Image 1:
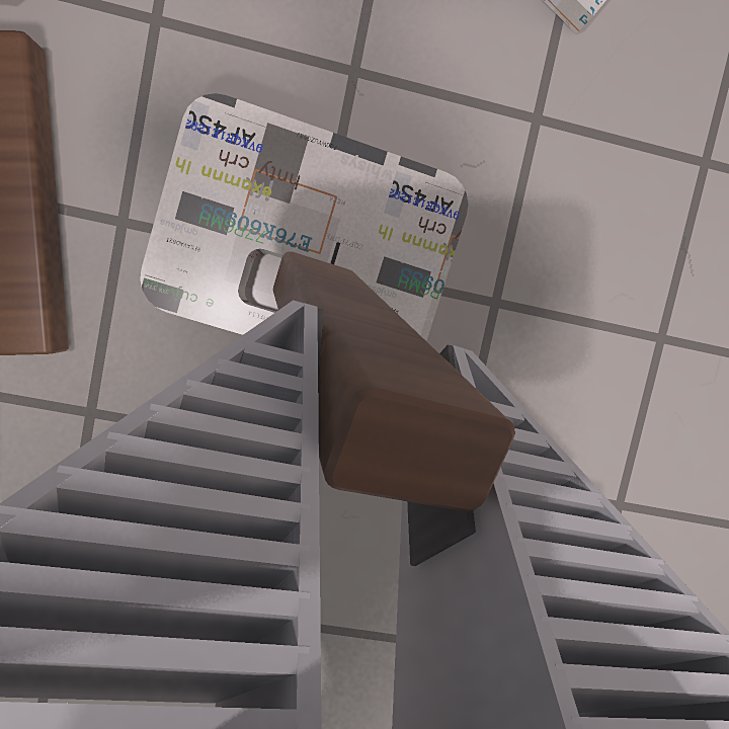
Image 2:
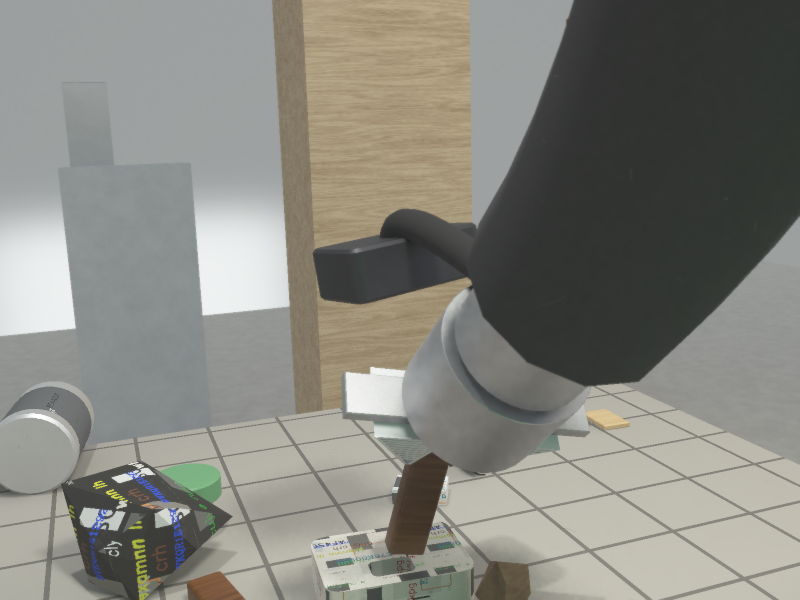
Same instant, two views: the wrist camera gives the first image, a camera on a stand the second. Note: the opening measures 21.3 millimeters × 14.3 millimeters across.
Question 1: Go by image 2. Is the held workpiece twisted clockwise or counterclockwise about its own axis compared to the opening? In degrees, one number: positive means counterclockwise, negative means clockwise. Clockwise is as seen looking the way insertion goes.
0.0

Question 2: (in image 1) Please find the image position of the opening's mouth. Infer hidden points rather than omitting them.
[284, 285]

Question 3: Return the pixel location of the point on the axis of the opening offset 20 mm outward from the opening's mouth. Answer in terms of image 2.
[390, 527]

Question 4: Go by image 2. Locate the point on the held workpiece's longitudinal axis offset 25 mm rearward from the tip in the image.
[415, 504]

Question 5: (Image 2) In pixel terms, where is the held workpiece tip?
[404, 548]

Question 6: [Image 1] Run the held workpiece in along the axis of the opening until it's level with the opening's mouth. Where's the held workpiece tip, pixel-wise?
[314, 284]

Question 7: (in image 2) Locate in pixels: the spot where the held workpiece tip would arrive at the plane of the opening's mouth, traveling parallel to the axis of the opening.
[404, 561]

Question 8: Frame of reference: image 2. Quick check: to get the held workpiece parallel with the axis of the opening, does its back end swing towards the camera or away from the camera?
away

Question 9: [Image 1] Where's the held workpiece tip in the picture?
[314, 282]

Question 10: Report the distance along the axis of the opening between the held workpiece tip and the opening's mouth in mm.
7.0 mm

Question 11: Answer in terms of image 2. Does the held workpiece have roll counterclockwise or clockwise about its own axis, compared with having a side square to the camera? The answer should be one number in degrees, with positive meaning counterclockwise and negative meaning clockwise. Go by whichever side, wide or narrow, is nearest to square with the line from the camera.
+23.9

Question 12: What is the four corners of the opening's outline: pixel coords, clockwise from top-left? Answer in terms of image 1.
[250, 244], [333, 271], [317, 325], [234, 300]

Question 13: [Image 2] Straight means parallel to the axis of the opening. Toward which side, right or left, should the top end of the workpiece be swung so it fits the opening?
left

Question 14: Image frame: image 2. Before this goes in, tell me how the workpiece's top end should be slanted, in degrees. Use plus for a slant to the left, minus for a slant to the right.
+14.2°

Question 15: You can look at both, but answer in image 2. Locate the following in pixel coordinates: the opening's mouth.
[391, 566]

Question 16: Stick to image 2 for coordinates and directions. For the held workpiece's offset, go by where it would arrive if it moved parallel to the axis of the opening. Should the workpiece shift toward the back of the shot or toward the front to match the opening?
Toward the front

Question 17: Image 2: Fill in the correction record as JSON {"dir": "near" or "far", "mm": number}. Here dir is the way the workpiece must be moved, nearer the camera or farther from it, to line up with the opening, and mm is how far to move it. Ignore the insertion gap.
{"dir": "near", "mm": 4.3}

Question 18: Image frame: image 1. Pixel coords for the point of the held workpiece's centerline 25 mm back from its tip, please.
[331, 310]

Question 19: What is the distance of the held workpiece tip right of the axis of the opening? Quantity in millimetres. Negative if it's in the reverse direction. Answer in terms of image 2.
+6.2

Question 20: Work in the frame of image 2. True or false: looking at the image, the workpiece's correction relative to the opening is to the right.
False

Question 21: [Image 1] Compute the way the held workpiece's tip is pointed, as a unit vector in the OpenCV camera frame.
[-0.23, -0.34, 0.91]
